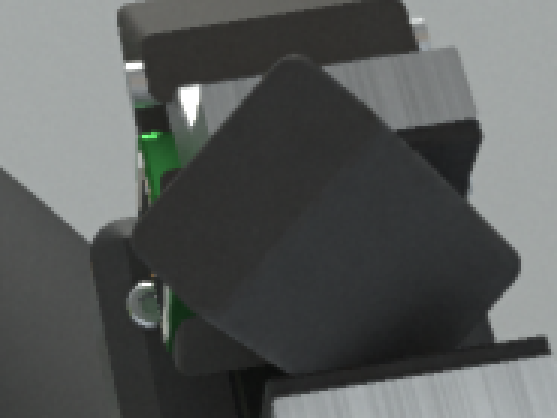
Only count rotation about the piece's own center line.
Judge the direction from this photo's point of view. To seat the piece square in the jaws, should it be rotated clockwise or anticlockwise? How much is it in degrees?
32 degrees clockwise
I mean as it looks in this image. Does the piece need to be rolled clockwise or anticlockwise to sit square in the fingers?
clockwise
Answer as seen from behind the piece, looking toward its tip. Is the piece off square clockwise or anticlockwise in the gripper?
clockwise
